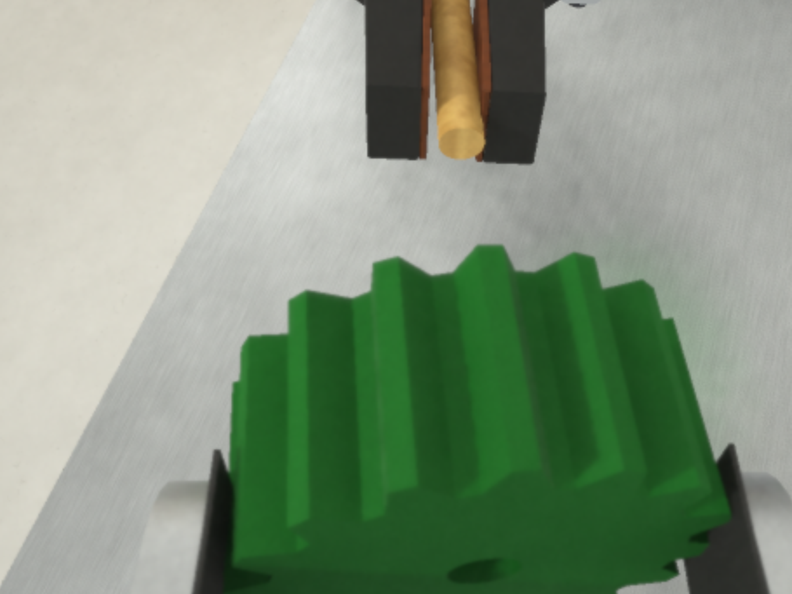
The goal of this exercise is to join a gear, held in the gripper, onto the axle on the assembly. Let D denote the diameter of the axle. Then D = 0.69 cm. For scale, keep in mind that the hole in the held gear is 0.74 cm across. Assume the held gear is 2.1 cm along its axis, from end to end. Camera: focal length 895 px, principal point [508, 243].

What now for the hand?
Swing the gear's back end 3° left, pivoting on its leading end. Move the gear 2.4 mm right and 9.4 mm away from the camera. Then slide it straight on.

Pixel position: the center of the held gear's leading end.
[460, 375]

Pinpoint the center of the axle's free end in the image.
[461, 143]

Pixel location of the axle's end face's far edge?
[462, 159]

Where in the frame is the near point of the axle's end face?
[460, 127]

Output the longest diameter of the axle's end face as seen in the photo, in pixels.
46 px

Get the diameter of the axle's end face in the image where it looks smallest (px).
32 px

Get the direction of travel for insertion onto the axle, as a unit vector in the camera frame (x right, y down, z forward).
[-0.09, -0.80, 0.60]

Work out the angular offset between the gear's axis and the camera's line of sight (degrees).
62°

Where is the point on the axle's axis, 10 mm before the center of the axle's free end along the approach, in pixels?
[465, 195]

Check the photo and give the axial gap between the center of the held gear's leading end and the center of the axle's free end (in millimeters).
43.8 mm

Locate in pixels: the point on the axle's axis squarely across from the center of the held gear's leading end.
[484, 411]

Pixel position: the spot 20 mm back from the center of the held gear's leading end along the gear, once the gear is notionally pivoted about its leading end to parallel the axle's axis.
[472, 557]

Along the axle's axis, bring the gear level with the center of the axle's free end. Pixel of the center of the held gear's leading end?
[441, 98]

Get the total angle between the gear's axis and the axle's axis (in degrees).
3°
